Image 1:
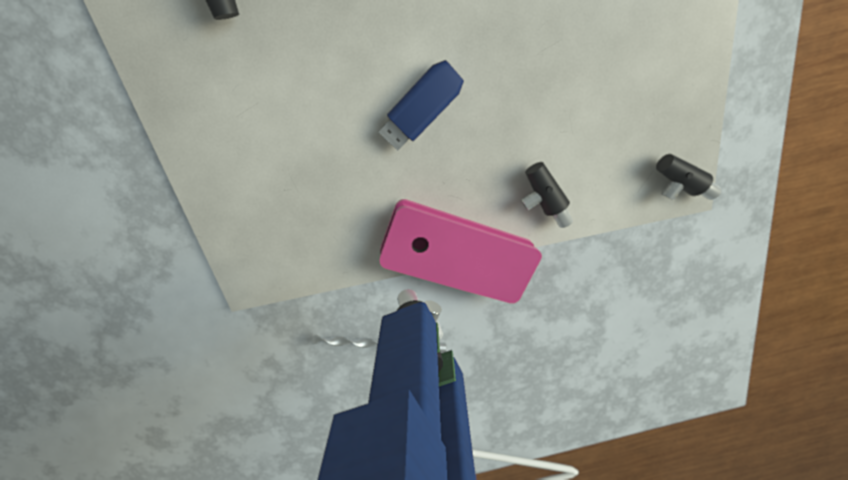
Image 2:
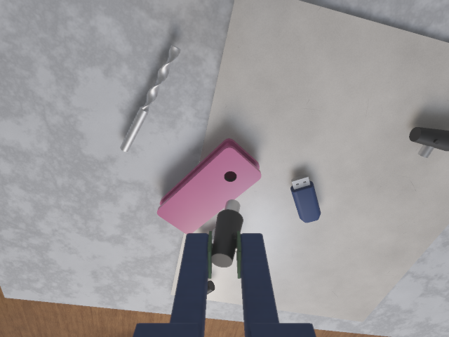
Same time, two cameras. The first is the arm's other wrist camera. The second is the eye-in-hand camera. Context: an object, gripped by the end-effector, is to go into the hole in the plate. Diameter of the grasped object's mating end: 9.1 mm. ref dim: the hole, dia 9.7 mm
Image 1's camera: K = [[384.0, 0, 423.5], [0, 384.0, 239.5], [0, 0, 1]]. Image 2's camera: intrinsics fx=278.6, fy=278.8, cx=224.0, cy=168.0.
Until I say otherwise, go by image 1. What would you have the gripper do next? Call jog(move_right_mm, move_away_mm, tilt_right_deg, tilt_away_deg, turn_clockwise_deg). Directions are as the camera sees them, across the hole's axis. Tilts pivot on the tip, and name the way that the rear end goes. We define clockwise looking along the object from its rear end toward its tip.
jog(10.6, -2.6, -7, -8, 0)
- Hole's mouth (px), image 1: (420, 245)
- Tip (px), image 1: (406, 296)
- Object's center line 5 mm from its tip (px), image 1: (408, 303)
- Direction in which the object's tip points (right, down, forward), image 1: [-0.23, -0.49, 0.84]
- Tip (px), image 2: (233, 204)
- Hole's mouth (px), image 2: (230, 176)
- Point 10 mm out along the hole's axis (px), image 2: (230, 183)
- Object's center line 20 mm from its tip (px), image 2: (228, 228)
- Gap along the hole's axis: 48 mm
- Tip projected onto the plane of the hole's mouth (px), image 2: (231, 164)
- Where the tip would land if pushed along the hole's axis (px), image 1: (402, 251)
